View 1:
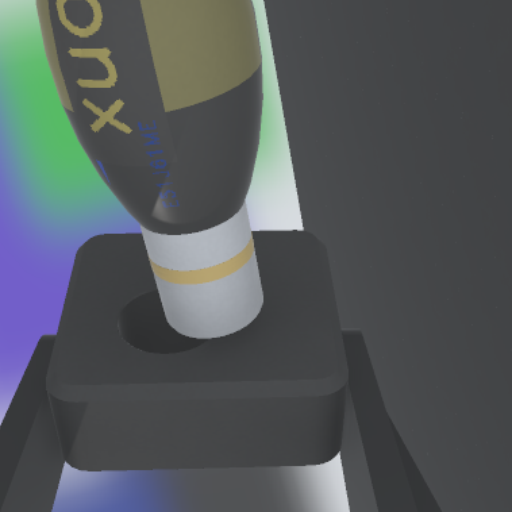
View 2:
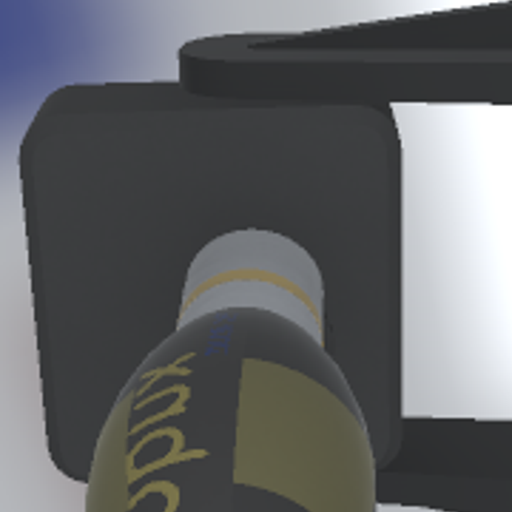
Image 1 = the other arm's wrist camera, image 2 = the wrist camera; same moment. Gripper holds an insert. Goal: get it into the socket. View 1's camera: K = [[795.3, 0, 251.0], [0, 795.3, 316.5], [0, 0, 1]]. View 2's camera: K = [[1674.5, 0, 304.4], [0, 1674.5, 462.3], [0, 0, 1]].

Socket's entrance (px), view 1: (169,318)
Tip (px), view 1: (215,308)
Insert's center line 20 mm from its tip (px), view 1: (189,197)
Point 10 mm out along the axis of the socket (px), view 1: (164,267)
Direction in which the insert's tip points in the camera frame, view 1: [0.16, 0.79, 0.60]
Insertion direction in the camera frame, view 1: [0.00, 0.77, 0.64]
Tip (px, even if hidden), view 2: (254,289)
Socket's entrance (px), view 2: (262,345)
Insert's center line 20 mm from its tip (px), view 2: (245,379)
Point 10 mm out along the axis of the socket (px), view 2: (261,378)
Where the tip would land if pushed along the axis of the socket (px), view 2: (254,285)
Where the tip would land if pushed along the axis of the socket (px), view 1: (215,314)

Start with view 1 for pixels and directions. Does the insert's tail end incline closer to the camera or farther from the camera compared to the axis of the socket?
Farther

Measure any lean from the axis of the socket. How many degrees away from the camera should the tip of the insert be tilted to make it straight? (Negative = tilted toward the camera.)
3°

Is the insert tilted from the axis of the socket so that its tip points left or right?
Right

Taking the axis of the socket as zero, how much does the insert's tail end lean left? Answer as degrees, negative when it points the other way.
9

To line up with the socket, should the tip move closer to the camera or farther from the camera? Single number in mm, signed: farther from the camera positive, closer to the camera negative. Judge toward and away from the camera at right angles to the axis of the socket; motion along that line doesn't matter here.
-0.1

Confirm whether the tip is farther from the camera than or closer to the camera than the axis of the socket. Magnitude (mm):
0.1 mm farther
